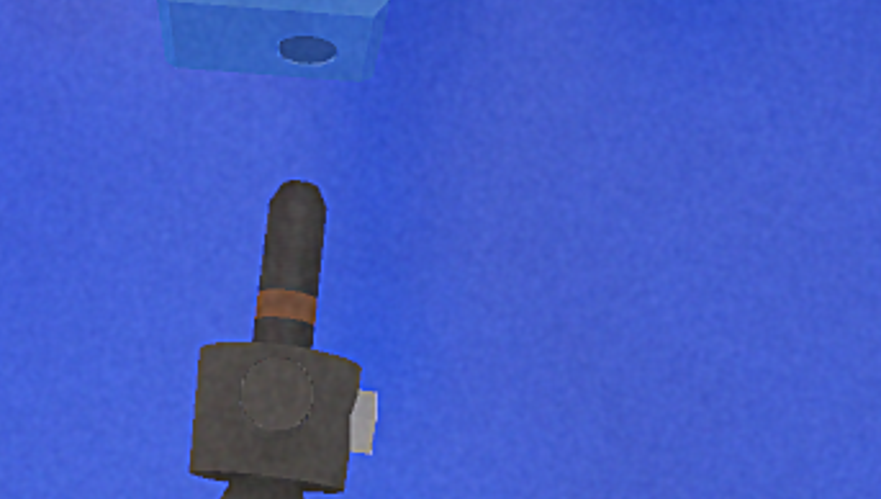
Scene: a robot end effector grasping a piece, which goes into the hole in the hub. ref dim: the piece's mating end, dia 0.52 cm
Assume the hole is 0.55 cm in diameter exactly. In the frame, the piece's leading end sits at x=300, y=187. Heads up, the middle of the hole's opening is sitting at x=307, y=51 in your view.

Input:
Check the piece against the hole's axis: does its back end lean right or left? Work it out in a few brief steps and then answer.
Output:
Tip at x=300, y=187
20 mm back along its center line: x=274, y=410
If it were straight, that would be at x=284, y=409
The difference has a component of 10.0 px left
At about 11.93 px/mm, that's 10.0 / 11.93 = 0.8 mm
Its back end leans asin(0.8 / 20) = 2° that way, so its tip points right
So: left
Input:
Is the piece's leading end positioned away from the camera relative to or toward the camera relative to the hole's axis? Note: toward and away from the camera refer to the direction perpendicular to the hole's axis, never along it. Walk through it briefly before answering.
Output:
Tip at x=300, y=187, hole at x=307, y=51
Gap along the axis ≈ 13.1 mm
Pushed straight in, it lands at x=309, y=58
Its miss has a component of 7.3 px away from the camera
Scale that way ≈ 5.05 px/mm
Offset = 7.3 / 5.05 = 1.4 mm
So: away
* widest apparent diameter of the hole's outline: 58 px
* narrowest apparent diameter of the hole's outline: 28 px
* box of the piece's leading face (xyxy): [281, 180, 319, 193]
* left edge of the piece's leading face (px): x=281, y=185
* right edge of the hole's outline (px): x=336, y=53
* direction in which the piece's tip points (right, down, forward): [0.12, -0.93, 0.35]
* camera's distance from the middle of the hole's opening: 10.5 cm
